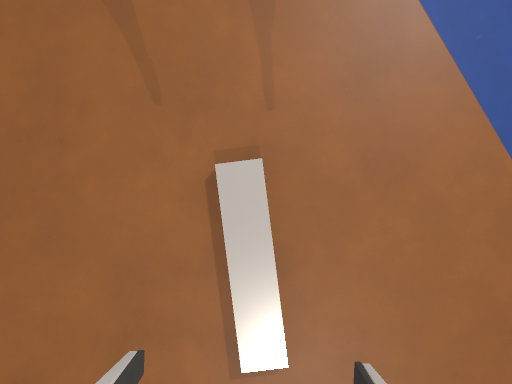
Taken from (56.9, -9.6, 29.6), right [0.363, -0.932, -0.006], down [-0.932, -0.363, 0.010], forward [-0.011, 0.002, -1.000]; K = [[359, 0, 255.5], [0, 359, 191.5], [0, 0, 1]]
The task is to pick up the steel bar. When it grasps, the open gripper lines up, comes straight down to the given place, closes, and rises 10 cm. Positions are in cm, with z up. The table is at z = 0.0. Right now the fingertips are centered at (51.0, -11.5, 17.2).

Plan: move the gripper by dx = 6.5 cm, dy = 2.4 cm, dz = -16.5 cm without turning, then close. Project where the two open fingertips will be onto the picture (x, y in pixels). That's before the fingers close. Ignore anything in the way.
(211, 177) and (301, 182)

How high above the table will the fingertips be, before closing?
0.7 cm

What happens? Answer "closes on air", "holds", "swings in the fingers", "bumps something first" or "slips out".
swings in the fingers

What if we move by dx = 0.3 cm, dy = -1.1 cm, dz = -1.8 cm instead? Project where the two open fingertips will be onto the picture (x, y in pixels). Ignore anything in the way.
(187, 342) and (370, 352)

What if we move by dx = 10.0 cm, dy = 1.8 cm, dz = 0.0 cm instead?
(199, 74) and (410, 84)
